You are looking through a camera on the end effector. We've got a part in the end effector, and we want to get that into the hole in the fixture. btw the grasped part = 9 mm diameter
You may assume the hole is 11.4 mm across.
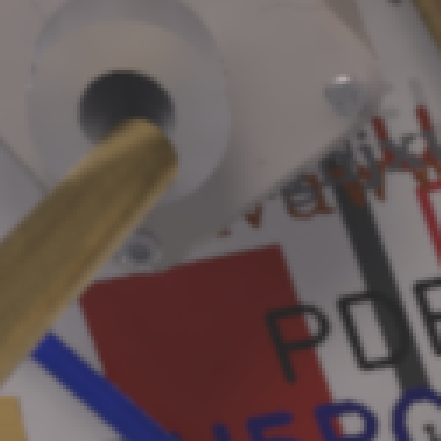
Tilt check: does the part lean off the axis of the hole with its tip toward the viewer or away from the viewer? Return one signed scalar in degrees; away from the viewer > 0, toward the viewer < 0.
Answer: -1

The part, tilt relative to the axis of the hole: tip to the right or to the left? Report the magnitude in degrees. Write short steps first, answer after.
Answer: Tip at (143, 154)
30 mm back along its center line: (29, 279)
If it were straight, that would be at (144, 299)
The difference has a component of 116.1 px to the left
At about 10.48 px/mm, that's 116.1 / 10.48 = 11.1 mm
Its tail end leans asin(11.1 / 30) = 22° that way, so its tip points to the right
Answer: 22° right

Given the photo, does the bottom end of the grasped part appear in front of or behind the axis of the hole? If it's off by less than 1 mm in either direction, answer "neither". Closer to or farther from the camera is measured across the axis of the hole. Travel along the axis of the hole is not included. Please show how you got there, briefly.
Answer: Tip at (143, 154), hole at (126, 115)
Gap along the axis ≈ 5.4 mm
Pushed straight in, it lands at (143, 133)
Its miss has a component of 17.2 px away from the viewer
Scale that way ≈ 7.94 px/mm
Offset = 17.2 / 7.94 = 2.2 mm
Answer: Behind

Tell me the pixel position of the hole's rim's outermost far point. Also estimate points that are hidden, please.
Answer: (126, 160)

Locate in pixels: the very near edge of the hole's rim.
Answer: (126, 69)
